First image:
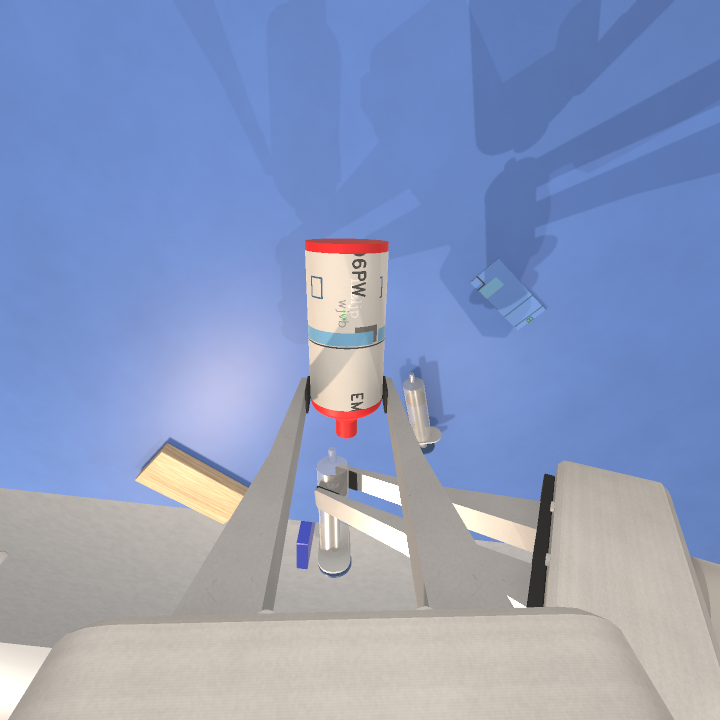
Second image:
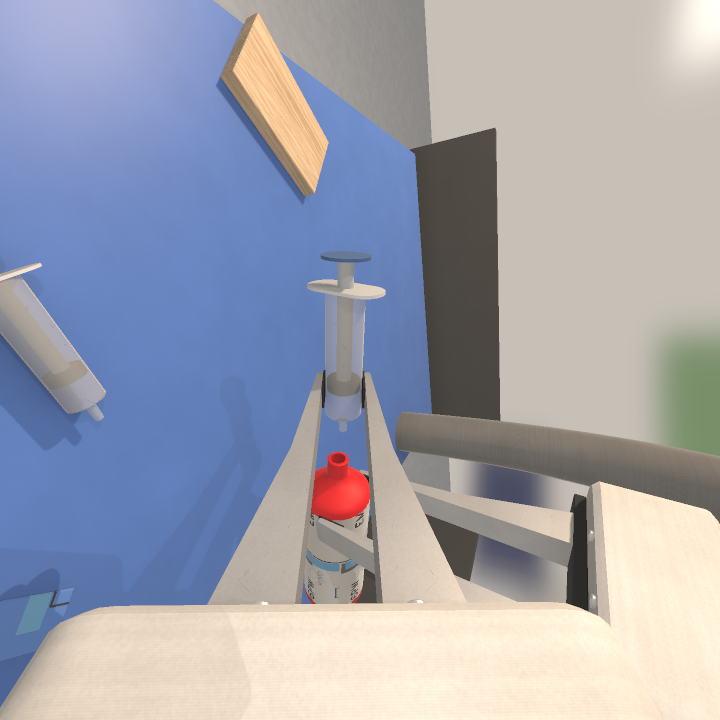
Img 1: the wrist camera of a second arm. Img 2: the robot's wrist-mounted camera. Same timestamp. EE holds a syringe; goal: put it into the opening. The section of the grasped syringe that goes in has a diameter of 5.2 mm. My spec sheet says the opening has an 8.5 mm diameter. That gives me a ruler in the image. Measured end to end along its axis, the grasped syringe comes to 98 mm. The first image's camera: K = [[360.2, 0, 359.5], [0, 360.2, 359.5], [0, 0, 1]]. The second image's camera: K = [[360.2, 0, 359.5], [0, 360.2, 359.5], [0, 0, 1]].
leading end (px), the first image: (332,449)
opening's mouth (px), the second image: (338,458)
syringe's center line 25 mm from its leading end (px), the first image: (332,481)
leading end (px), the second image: (342,429)
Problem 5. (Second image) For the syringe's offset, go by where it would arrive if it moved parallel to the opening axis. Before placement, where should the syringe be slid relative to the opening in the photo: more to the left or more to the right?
It should be slid more to the left.
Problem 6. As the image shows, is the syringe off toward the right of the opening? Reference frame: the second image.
Yes
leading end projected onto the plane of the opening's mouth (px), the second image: (342,448)
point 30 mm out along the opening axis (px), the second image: (339,413)
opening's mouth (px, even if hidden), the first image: (346,433)
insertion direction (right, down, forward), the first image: [0.02, -0.93, -0.37]
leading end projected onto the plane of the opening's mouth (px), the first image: (331,430)
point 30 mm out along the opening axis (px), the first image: (346,474)
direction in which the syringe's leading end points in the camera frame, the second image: [-0.04, 0.91, 0.41]
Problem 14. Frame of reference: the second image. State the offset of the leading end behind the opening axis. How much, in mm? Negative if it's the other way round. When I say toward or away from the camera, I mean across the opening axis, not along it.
9
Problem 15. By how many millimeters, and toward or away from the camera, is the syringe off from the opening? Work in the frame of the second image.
9 mm away from the camera.
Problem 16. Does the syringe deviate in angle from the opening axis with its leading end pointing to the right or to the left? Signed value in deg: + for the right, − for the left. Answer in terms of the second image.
1
